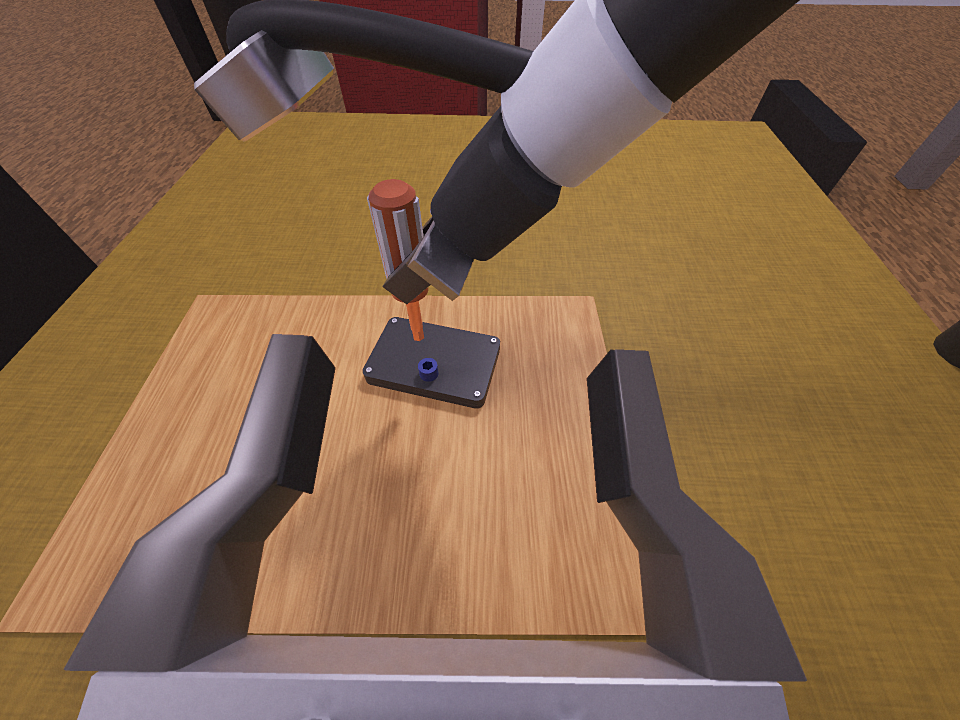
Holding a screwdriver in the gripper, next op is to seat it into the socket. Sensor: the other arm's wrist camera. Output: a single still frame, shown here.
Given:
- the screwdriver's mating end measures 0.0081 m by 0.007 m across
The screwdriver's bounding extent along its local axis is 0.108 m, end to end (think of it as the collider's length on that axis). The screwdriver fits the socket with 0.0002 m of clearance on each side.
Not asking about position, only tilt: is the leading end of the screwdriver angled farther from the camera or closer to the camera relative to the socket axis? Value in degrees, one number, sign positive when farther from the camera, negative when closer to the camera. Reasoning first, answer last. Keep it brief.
If it were straight, the screwdriver would be seen about 41° from end-on
It's seen about 41° from end-on
Its rear end leans 41 - 41 = 0°
Answer: 0

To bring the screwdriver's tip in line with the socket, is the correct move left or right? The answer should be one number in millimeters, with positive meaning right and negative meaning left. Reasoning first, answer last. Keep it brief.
Leading end at (418, 337), socket at (427, 365)
Gap along the axis ≈ 32.7 mm
Pushed straight in, it lands at (424, 365)
Its miss has a component of 3.5 px left
Scale that way ≈ 1.35 px/mm
Offset = 3.5 / 1.35 = 2.6 mm
Answer: +2.6

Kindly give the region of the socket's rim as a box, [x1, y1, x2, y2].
[422, 361, 432, 369]

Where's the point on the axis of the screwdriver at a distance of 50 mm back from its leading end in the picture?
(408, 281)

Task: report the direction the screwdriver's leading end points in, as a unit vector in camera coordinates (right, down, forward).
[0.00, 0.60, 0.80]
